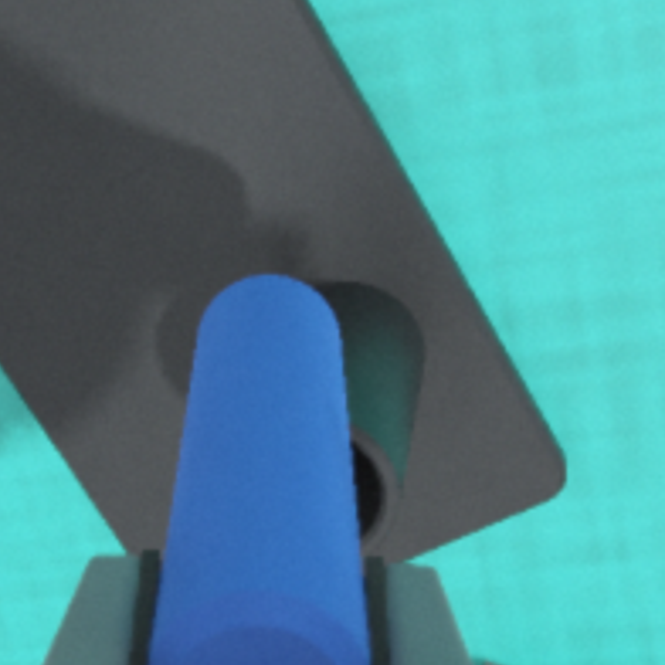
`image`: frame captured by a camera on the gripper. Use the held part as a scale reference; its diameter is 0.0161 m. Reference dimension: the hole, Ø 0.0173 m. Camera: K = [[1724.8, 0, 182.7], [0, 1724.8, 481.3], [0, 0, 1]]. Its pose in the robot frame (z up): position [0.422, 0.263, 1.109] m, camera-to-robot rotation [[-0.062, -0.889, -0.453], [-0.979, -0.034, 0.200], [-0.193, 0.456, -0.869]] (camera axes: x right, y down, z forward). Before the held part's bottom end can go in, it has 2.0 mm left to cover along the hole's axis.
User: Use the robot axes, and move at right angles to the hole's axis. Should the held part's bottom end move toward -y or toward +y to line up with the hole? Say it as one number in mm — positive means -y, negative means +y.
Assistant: 3.7

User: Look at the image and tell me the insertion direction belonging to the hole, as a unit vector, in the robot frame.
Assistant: [0.00, 0.00, -1.00]

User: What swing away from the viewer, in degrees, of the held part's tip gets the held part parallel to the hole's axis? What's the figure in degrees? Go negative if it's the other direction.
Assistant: -7

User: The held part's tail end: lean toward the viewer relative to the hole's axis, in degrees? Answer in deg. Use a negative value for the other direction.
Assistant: 7
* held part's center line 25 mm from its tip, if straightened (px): (231, 434)

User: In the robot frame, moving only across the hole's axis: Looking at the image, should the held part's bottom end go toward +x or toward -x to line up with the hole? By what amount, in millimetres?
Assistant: 20.9 mm -x

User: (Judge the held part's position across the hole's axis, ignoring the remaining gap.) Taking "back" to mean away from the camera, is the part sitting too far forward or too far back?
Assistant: too far forward

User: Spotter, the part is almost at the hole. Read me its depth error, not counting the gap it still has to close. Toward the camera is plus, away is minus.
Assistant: +18.7 mm
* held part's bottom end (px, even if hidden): (268, 338)
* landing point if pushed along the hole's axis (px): (271, 332)
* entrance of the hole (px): (309, 495)

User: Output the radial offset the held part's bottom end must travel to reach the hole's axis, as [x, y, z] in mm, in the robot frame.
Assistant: [-20.9, -3.7, 0.0]
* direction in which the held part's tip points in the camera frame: [0.05, -0.39, 0.92]
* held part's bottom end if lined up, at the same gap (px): (306, 502)
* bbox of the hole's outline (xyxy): [238, 430, 380, 557]
